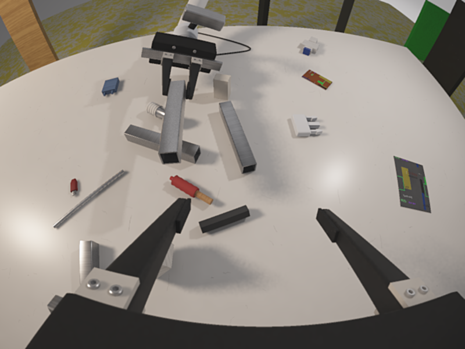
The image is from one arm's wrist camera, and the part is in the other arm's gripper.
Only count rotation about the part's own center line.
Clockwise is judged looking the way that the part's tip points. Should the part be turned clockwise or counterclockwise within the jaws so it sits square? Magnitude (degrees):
19 deg counterclockwise

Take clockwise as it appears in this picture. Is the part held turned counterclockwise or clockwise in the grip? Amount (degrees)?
19 deg counterclockwise

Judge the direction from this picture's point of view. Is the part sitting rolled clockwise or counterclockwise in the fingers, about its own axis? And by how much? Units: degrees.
19 deg counterclockwise

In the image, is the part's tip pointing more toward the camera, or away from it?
toward
